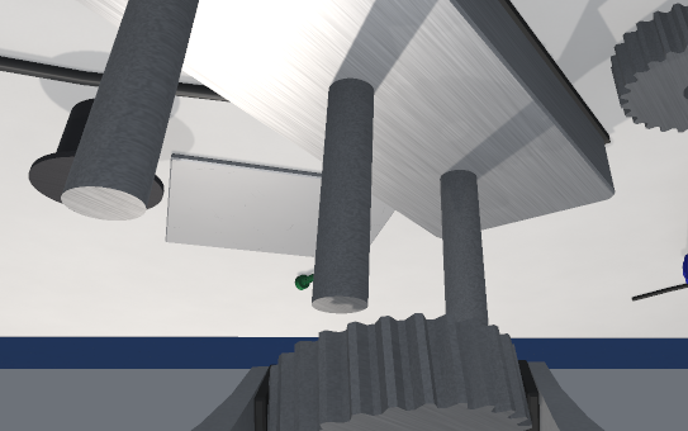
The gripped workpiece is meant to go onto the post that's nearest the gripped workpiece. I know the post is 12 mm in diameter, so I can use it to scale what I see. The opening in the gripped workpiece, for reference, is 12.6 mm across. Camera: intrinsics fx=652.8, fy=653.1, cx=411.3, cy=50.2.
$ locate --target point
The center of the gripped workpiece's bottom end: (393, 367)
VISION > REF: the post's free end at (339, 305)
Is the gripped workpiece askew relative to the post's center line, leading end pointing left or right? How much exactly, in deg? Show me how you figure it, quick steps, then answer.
Leading end at (393, 367)
10 mm back along its center line: (398, 422)
If it were straight, that would be at (393, 424)
The difference has a component of 5.0 px right
At about 5.23 px/mm, that's 5.0 / 5.23 = 1.0 mm
Its rear end leans asin(1.0 / 10) = 6° that way, so its leading end points left
So: left, 6 degrees

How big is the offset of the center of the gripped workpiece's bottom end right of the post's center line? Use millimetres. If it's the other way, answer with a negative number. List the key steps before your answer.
Leading end at (393, 367), post at (339, 305)
Gap along the axis ≈ 12.2 mm
Pushed straight on, it lands at (394, 304)
Its miss has a component of 54.2 px right
Scale that way ≈ 4.72 px/mm
Offset = 54.2 / 4.72 = 11.5 mm
So: 11.5

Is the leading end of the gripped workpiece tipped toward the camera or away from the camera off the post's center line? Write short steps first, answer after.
If it were straight, the gripped workpiece would be seen about 78° from end-on
It's seen about 71° from end-on
Its rear end leans 78 - 71 = 7° toward the camera, so its leading end points away from the camera
So: away
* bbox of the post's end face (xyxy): [311, 296, 368, 313]
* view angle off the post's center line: 73 degrees
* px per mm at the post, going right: 4.7
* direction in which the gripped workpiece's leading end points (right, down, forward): [-0.12, -0.70, 0.71]
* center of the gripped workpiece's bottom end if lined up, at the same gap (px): (336, 367)
